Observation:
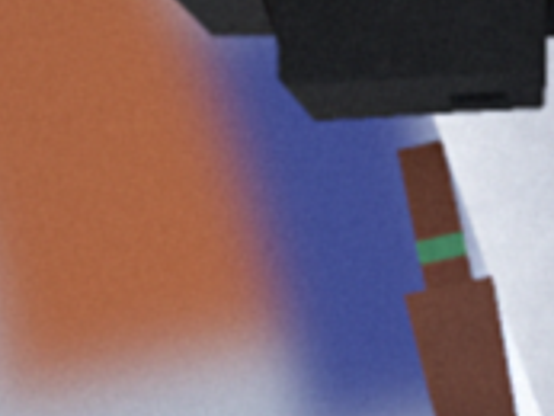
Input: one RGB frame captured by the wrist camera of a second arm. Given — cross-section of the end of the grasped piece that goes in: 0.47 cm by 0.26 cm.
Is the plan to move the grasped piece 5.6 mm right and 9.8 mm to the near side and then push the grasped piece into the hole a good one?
Not yet. Tilt the grasped piece's tail end 10 degrees left and 6 degrees to the far side, pivoting on its leading end. Then make that move, and push it straight in.
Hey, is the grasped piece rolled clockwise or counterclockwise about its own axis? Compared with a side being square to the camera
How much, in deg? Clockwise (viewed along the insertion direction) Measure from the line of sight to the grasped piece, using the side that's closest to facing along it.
Unclear from this view: somewhere between 25 degrees clockwise and 7 degrees counterclockwise. I'd look again from closer, or from another side.
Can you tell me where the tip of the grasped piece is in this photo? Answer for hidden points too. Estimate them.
(421, 148)
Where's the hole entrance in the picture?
(478, 97)
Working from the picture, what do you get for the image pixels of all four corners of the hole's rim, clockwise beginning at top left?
(448, 94), (506, 91), (507, 100), (451, 103)
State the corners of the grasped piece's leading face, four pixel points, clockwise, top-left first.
(396, 149), (442, 138), (445, 146), (400, 157)
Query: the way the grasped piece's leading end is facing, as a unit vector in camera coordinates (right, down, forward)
[-0.20, -0.96, 0.18]
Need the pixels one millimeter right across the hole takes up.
11.0
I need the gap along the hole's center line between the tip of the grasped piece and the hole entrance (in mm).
2.1
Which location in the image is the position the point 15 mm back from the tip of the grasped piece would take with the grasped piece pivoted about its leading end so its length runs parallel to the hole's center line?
(424, 295)
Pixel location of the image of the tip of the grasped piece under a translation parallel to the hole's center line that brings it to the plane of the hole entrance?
(420, 127)
